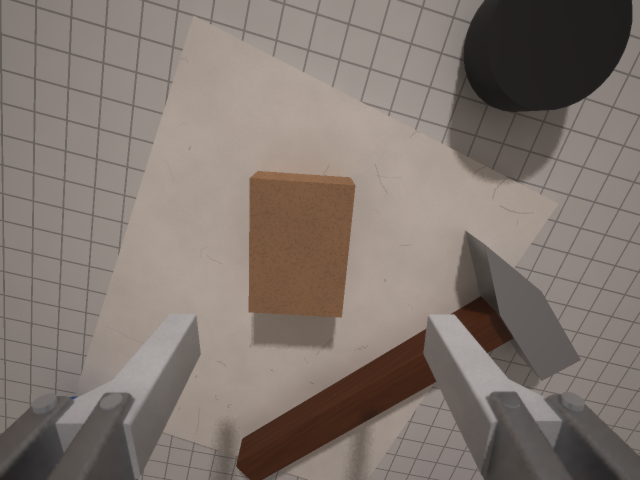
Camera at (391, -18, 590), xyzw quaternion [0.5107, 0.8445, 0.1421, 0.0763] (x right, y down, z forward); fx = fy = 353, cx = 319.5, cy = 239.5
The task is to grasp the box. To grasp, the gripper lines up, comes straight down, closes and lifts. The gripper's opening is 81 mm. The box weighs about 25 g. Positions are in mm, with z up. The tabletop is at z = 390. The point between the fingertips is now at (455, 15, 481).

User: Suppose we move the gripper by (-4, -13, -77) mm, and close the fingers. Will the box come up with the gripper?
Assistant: Yes.
